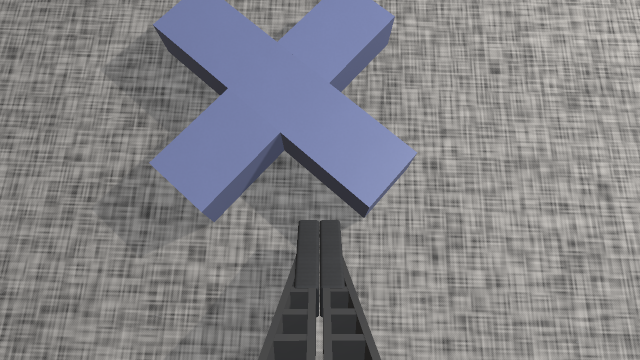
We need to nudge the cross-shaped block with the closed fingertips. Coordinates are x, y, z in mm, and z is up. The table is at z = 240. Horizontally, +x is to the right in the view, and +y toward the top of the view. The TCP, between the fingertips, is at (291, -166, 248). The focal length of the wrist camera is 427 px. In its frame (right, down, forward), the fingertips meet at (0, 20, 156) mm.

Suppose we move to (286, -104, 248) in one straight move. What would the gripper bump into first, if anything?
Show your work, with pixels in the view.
Path of the gripper's tip: (319, 234) to (306, 82)
Height above the table: 8 mm to 8 mm
After 15 mm, a finger hits the cross-shaped block at (335, 182).
Answer: The cross-shaped block
